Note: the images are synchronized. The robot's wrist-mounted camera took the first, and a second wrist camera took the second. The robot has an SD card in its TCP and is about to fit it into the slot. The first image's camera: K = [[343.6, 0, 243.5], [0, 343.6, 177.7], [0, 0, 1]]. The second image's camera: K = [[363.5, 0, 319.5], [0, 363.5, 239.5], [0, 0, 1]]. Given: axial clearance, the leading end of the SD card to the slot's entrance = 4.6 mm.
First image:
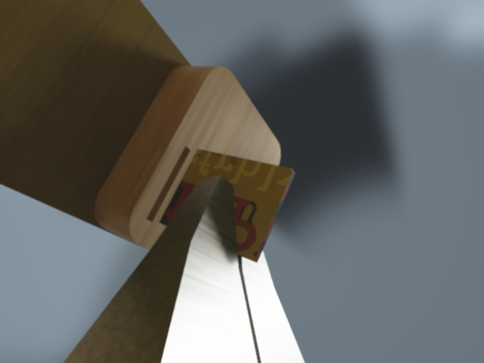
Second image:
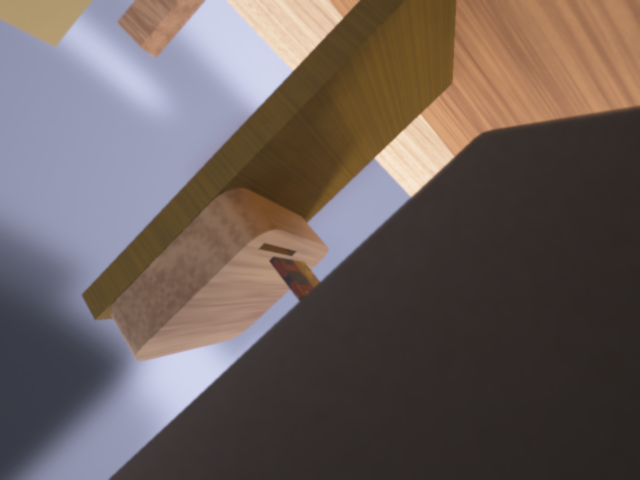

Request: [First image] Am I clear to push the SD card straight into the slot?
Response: Yes. It's lined up and straight, so push it straight in.
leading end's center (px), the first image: x=180, y=185
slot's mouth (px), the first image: x=169, y=183
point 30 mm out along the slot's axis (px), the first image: x=252, y=208
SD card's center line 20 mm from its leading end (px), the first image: x=235, y=202
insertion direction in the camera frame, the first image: [-0.80, -0.20, 0.56]
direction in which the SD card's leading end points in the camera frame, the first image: [-0.81, -0.20, 0.55]
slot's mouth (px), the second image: x=279, y=250
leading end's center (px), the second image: x=288, y=261
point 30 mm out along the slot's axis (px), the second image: x=339, y=325
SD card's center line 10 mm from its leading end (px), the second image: x=307, y=285
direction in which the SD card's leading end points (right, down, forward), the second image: [-0.61, -0.73, 0.30]
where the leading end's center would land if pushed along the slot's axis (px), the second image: x=279, y=250
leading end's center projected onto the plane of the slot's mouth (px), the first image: x=169, y=182
